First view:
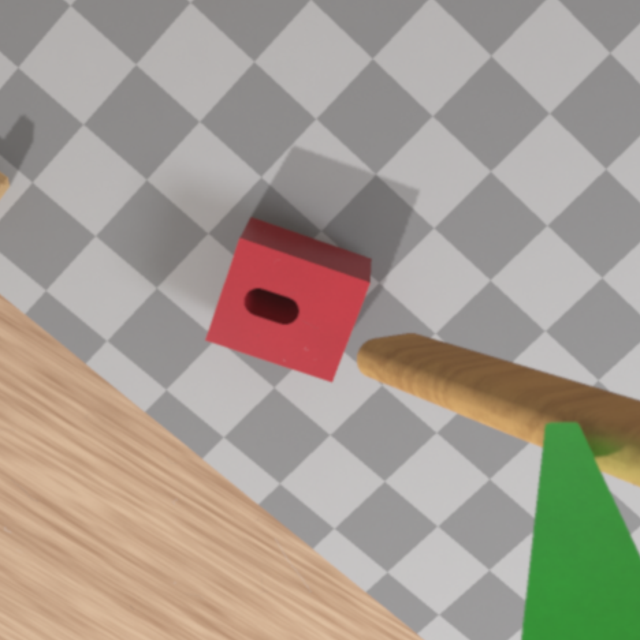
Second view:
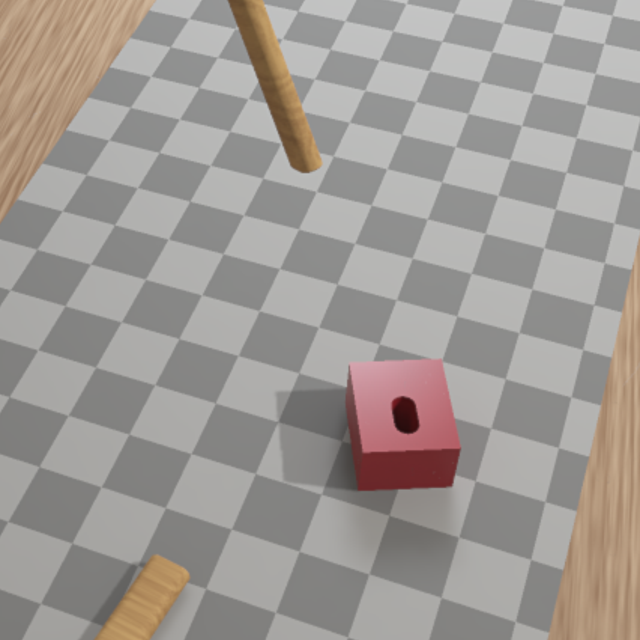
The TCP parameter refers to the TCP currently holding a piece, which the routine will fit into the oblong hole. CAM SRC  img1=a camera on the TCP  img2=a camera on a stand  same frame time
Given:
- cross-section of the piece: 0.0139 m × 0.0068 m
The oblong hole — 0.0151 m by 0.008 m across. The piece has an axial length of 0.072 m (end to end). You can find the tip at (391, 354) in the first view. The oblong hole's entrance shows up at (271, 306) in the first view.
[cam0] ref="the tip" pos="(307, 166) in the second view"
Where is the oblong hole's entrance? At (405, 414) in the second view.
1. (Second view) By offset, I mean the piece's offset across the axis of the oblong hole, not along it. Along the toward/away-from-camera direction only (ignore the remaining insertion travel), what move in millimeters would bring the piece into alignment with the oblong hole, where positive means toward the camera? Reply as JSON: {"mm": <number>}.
{"mm": 14}
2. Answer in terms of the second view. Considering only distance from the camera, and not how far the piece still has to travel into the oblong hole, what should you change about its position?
Move it closer to the camera
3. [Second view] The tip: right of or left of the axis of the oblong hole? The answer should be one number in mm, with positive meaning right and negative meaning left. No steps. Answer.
-37
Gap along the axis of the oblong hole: 88 mm
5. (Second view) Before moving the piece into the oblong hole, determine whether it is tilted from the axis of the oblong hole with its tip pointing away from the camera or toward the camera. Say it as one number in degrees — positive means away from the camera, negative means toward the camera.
-21
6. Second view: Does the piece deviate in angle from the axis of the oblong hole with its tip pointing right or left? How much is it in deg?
Right, 24 degrees
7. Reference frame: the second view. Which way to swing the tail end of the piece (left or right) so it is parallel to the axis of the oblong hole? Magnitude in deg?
Right, 24 degrees
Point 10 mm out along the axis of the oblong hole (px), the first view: (267, 320)
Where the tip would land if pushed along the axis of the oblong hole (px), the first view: (390, 220)
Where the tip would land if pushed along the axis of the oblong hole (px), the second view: (295, 366)
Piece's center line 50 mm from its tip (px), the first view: (582, 421)
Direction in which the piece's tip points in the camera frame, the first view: [-0.49, -0.06, 0.87]
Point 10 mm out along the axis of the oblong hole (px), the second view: (408, 395)
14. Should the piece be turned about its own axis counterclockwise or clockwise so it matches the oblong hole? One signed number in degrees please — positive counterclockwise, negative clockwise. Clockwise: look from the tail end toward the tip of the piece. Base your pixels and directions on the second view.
-19
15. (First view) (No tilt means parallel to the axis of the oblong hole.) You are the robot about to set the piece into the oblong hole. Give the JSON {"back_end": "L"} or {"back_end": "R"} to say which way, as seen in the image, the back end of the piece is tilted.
{"back_end": "R"}
